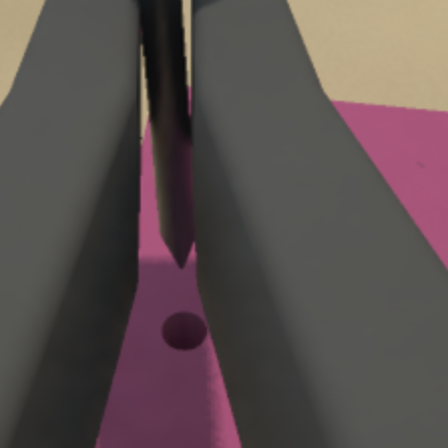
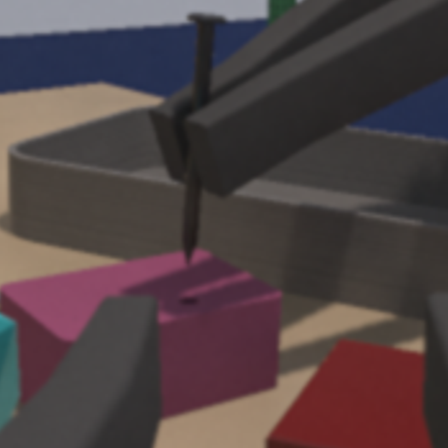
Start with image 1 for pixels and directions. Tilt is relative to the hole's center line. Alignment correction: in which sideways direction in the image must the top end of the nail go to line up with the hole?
Right

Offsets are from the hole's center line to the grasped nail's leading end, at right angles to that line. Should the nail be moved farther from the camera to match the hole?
No
